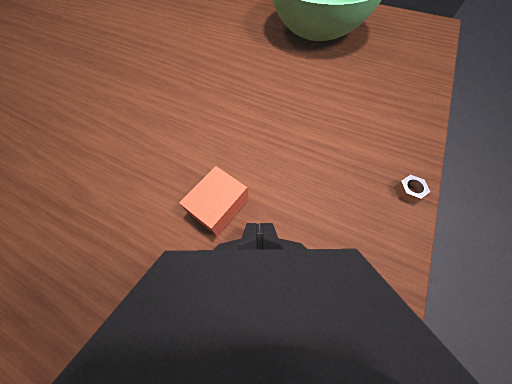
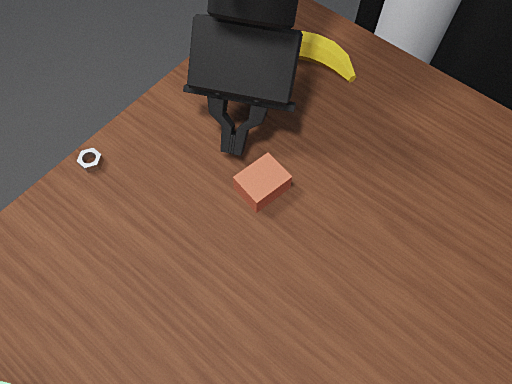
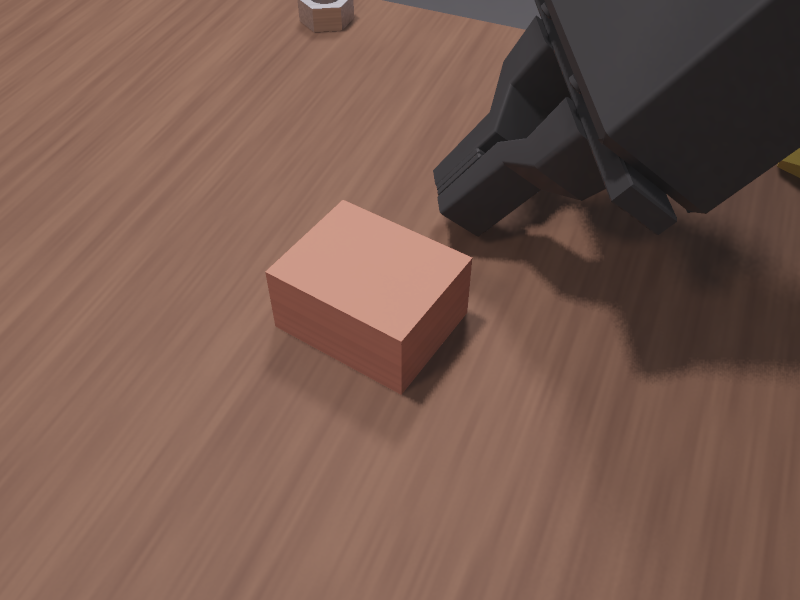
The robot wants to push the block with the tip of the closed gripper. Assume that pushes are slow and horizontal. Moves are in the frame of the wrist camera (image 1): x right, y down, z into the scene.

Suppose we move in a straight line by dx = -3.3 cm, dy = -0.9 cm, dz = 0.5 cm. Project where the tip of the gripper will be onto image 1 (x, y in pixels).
(216, 220)

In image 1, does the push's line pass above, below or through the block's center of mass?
Below it

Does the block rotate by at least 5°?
Yes.

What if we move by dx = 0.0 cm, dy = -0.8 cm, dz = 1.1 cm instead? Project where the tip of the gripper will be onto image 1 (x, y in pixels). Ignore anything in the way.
(259, 220)
